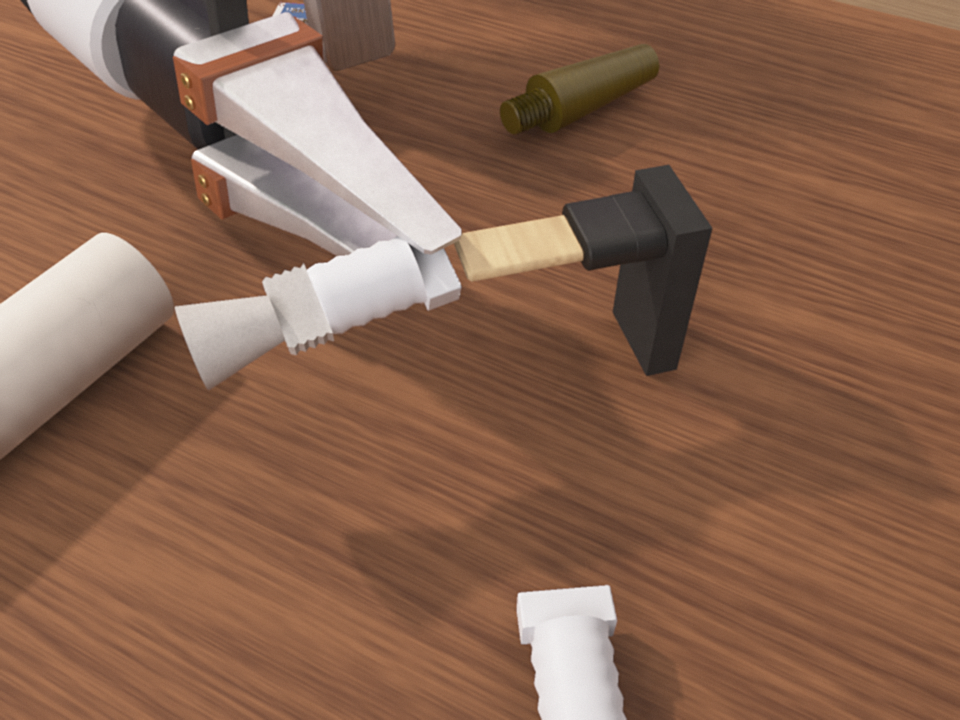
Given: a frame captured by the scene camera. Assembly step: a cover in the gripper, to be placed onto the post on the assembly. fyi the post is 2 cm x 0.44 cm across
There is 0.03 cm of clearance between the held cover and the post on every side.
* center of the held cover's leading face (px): [443, 256]
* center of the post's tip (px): [460, 258]
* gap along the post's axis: 5 mm
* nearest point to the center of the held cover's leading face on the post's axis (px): [443, 261]
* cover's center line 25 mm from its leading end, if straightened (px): [363, 271]
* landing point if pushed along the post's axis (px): [460, 253]
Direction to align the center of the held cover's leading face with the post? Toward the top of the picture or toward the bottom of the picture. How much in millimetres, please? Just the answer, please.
1 mm down
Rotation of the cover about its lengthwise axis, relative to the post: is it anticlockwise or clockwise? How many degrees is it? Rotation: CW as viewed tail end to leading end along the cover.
24° clockwise
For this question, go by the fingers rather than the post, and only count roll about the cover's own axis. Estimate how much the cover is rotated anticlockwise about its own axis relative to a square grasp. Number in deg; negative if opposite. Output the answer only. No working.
-23
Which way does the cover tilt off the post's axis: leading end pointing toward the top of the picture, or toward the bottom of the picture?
up
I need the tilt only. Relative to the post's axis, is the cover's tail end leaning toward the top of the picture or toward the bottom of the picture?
down
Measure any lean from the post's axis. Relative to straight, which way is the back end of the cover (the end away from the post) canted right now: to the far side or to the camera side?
Camera side
